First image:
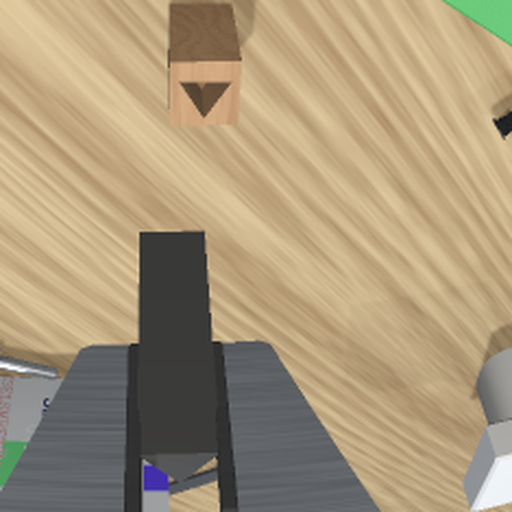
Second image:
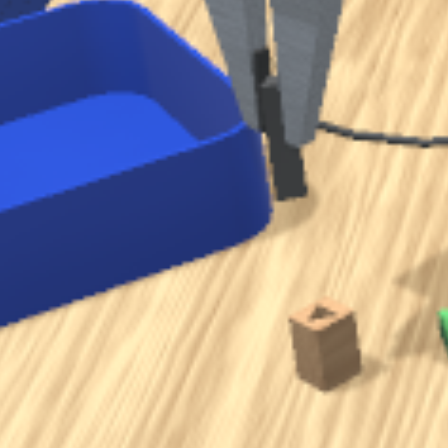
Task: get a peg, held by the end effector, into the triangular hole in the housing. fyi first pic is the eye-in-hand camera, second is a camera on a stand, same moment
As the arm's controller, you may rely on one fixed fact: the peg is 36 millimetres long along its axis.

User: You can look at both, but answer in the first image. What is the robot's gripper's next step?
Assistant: Shift the peg 7 mm right. Then slide it straight in.
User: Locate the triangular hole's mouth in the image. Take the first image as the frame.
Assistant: [205, 94]
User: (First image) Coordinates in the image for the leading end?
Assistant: [172, 241]
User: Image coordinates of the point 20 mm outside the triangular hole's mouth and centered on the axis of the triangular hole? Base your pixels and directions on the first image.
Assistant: [211, 167]
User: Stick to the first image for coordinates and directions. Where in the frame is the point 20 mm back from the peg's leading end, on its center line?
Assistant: [175, 356]
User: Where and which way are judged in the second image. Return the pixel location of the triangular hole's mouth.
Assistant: [321, 313]
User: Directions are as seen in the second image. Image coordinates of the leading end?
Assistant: [290, 195]
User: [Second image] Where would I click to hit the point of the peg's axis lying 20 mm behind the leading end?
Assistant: [281, 131]
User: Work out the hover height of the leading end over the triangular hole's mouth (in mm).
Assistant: 36 mm
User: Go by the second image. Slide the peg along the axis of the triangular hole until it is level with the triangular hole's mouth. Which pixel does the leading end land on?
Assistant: [306, 305]
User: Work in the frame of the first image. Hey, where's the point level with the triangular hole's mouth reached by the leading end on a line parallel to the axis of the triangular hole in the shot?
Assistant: [168, 94]
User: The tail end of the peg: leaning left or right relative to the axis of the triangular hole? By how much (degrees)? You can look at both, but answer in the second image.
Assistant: 0 degrees
